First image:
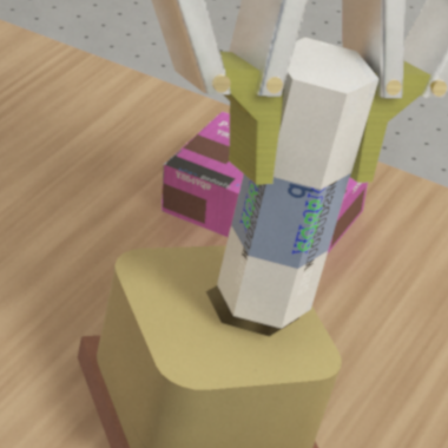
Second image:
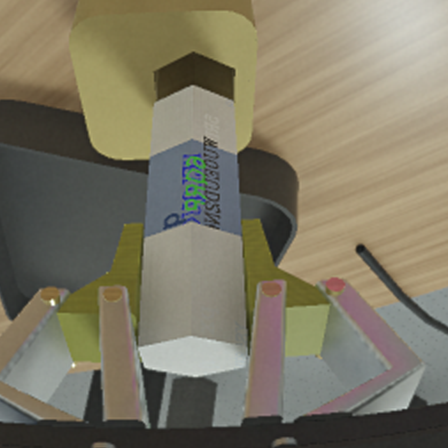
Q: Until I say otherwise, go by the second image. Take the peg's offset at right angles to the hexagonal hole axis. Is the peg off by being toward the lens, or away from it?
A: Away from the lens, 6 mm.

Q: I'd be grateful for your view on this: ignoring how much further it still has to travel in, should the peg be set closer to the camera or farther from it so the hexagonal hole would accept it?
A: closer

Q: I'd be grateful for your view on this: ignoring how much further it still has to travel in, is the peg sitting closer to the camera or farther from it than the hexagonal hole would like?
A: farther
